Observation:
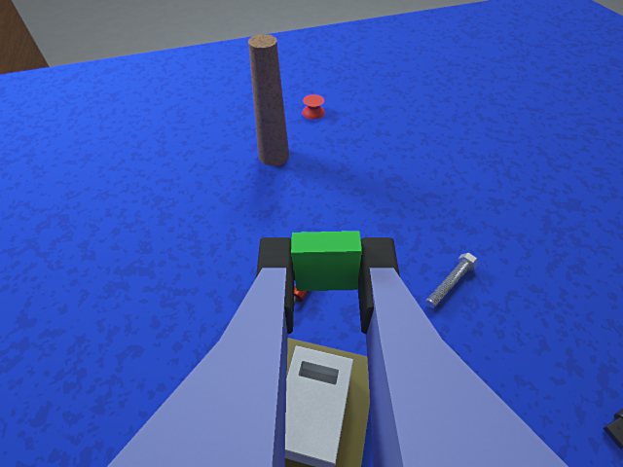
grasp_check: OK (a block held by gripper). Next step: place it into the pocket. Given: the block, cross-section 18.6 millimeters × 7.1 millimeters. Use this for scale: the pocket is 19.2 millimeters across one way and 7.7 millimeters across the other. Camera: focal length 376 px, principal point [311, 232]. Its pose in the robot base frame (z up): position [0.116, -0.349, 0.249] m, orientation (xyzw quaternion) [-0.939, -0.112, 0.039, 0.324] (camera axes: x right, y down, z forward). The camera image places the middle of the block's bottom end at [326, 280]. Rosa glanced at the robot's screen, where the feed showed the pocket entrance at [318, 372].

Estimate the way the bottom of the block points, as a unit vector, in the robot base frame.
[0.04, 0.00, -1.00]

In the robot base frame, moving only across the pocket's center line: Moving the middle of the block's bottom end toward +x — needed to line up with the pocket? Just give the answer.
no

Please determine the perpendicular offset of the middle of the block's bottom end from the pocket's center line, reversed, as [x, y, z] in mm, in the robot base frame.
[-1.1, 0.0, 0.0]

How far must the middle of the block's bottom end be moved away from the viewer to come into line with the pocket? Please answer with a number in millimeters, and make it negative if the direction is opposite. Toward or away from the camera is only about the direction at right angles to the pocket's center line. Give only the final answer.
+0.2

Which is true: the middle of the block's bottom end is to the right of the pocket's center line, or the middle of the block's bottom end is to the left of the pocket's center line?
right

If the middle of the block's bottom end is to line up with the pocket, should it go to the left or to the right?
left

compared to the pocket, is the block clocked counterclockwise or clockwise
counterclockwise

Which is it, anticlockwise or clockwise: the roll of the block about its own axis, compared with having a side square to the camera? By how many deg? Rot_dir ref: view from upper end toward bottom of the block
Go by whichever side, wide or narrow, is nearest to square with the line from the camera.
1° anticlockwise
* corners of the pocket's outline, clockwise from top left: [301, 360], [339, 369], [336, 385], [297, 375]
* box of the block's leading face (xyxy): [296, 270, 357, 291]
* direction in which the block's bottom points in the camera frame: [0.04, 0.62, 0.78]
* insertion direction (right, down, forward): [0.00, 0.62, 0.79]
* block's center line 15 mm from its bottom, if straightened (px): [328, 253]
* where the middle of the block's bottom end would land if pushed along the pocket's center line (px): [320, 373]
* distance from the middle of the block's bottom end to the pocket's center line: 1.1 mm
